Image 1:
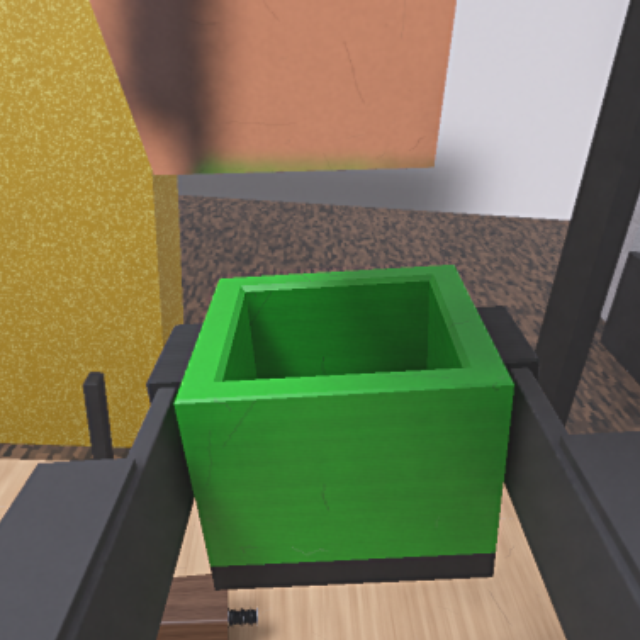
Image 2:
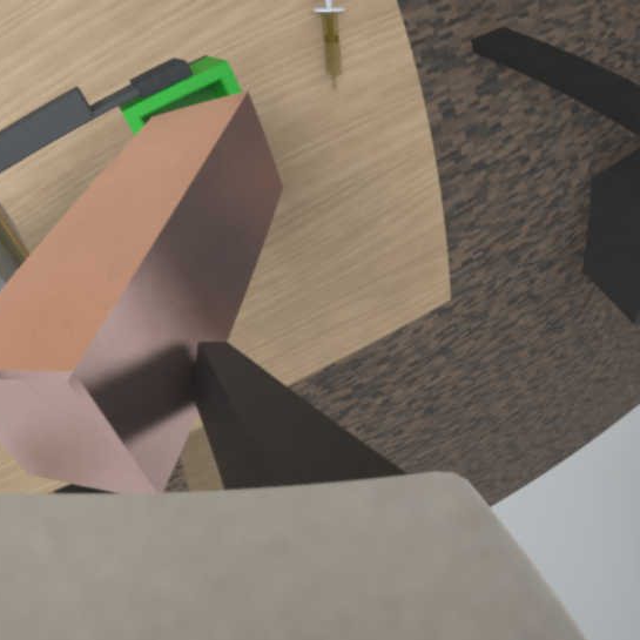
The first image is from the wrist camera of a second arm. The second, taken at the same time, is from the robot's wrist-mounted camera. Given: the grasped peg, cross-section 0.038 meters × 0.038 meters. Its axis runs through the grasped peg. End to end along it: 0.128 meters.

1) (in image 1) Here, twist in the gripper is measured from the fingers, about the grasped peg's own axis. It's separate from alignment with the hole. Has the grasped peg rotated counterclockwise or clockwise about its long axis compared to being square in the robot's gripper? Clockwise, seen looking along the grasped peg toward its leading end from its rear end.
counterclockwise
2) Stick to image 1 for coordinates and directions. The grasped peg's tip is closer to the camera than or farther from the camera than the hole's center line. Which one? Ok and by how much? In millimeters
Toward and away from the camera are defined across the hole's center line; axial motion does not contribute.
0.0 mm
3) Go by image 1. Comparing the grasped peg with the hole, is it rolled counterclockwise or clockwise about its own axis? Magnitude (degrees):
clockwise, 3 deg
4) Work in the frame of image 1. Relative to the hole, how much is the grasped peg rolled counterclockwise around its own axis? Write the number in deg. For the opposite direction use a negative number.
-3
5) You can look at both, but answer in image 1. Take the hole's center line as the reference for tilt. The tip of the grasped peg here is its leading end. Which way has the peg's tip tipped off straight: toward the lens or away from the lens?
Away from the lens, by 32°.
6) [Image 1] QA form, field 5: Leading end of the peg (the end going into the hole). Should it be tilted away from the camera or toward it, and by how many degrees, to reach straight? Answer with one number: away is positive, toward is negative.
-32°
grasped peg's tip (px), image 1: [297, 83]
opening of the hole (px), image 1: [338, 320]
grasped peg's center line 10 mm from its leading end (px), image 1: [291, 18]
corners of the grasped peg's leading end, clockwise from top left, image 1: [191, 12], [411, 4], [423, 167], [166, 175]
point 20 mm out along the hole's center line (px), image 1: [332, 210]
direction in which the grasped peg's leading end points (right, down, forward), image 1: [0.04, 0.44, 0.90]
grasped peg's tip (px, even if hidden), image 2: [219, 149]
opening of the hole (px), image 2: [200, 136]
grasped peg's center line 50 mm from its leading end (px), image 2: [175, 222]
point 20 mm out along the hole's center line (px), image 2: [211, 147]
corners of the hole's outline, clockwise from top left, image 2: [141, 118], [221, 79], [255, 156], [180, 192]
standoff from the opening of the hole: 39.2 mm
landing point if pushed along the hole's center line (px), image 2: [196, 128]
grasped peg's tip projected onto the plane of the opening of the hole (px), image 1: [315, 322]
